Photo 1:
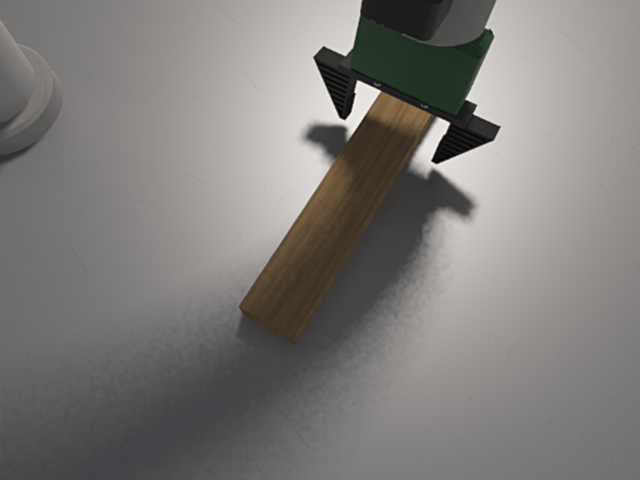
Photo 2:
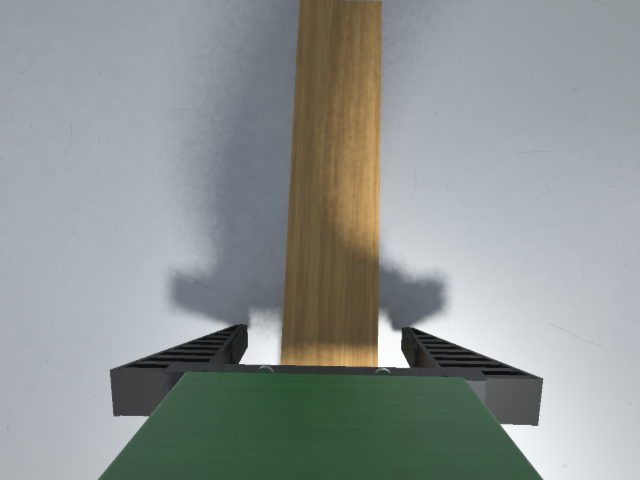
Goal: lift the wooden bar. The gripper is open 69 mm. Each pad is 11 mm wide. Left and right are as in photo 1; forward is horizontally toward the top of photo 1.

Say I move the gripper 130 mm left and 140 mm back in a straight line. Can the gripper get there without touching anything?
No
